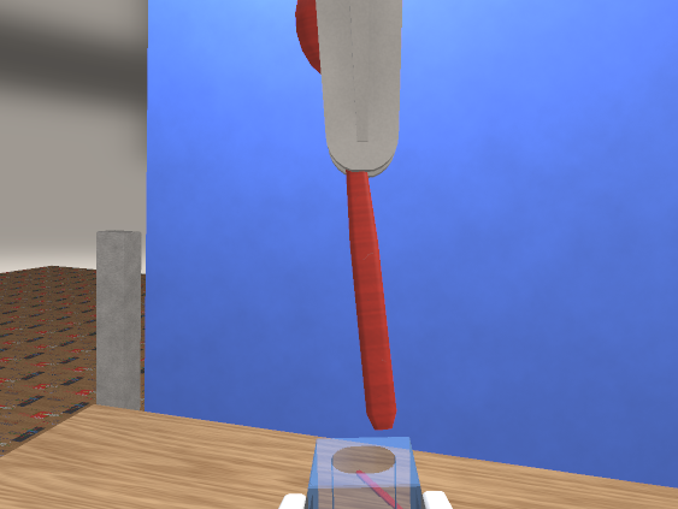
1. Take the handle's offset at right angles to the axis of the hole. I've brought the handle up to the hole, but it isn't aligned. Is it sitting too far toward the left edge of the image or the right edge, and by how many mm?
The right edge, 5.2 mm

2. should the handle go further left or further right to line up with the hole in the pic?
further left

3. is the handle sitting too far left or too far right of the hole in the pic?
too far right

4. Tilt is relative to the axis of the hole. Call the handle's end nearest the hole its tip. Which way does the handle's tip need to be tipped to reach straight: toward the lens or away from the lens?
Away from the lens, by 15°.

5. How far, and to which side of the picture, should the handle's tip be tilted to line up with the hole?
5° to the left

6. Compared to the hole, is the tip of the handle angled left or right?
Right.

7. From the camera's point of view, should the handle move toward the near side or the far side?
Toward the near side.
